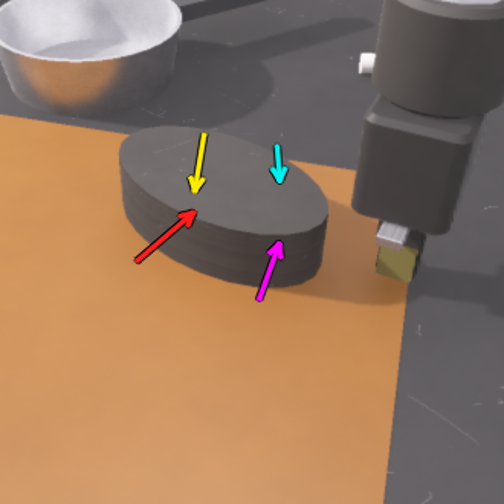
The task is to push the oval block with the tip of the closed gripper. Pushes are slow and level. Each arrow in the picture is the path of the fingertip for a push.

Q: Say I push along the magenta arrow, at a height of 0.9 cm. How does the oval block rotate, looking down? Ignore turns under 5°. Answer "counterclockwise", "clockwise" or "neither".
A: counterclockwise
